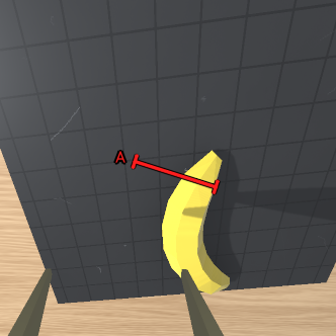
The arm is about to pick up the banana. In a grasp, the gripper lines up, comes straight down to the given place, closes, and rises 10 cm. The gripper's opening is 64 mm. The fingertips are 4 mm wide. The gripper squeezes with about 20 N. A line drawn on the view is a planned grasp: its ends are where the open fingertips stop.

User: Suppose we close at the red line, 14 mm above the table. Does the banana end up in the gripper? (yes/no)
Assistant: no
